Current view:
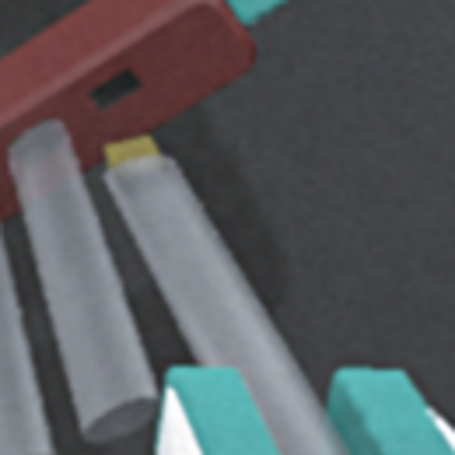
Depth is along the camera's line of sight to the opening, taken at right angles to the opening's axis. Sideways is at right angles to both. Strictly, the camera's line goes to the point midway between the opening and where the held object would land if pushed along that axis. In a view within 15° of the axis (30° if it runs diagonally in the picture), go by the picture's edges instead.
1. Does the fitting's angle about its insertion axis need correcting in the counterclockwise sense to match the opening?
Yes.
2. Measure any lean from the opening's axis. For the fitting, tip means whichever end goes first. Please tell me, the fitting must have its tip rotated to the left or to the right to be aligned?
To the right.
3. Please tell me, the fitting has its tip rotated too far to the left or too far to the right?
Too far to the left.
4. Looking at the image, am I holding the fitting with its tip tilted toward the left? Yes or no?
Yes
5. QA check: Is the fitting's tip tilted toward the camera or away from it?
The tip is tilted 3° toward the camera.
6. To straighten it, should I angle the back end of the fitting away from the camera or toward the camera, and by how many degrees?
Toward the camera, 3 degrees
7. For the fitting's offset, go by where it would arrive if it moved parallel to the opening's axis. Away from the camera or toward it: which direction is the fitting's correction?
Toward the camera.
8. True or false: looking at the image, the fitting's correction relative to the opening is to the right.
True
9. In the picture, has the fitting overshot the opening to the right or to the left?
It has overshot to the left.
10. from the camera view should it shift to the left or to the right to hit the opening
to the right
